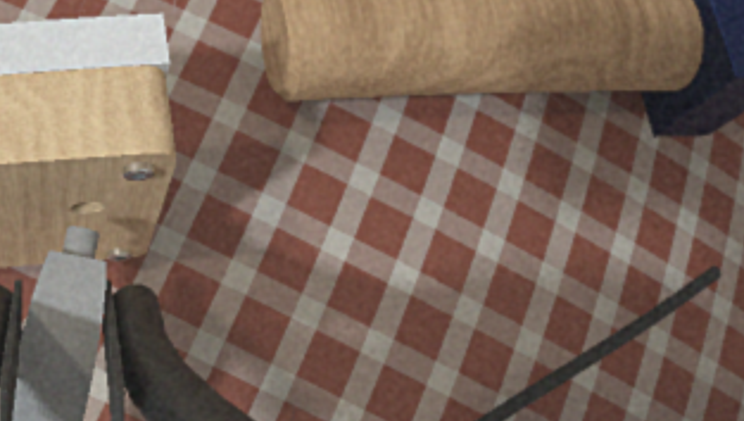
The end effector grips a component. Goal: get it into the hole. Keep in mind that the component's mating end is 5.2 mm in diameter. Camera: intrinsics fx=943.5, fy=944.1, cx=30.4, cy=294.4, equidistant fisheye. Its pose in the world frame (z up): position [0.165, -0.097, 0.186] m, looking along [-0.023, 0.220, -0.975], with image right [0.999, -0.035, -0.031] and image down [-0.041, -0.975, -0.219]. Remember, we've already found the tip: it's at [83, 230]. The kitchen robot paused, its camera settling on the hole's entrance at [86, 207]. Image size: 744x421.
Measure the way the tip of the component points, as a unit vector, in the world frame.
[0.24, 0.97, 0.10]
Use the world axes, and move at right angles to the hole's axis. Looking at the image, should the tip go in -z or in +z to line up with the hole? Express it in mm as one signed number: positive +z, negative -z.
-3.6
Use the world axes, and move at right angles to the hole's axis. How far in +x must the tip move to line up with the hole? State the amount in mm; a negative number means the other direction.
1.0
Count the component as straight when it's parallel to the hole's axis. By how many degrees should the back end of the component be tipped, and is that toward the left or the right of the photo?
16°, toward the right.
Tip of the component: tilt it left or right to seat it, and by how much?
Left by 16°
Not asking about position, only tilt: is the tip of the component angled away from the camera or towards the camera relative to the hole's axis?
Towards
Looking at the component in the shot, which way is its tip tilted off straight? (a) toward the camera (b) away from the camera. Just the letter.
a
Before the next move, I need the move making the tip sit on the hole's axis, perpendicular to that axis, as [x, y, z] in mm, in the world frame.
[1.0, 0.0, -3.6]
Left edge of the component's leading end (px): [67, 227]
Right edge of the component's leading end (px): [100, 233]
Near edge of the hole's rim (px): [86, 202]
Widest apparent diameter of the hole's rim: 33 px
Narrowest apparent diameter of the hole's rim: 10 px
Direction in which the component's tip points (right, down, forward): [0.20, -0.97, 0.11]
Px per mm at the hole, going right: 6.2
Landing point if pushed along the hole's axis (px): [81, 201]
